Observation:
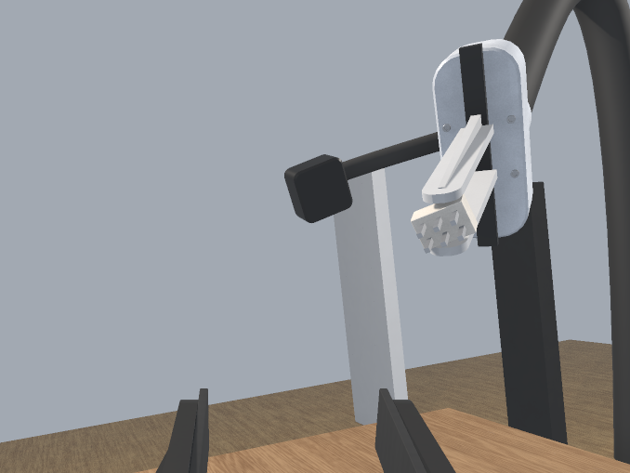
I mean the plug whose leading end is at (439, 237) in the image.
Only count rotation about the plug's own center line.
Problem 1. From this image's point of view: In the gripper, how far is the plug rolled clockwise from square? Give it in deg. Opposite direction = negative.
-17

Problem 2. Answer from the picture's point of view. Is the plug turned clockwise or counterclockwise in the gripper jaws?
counterclockwise

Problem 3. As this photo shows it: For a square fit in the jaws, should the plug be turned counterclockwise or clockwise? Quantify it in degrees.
clockwise, 17°

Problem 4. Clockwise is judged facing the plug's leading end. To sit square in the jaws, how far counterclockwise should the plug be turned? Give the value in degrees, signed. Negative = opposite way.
-17
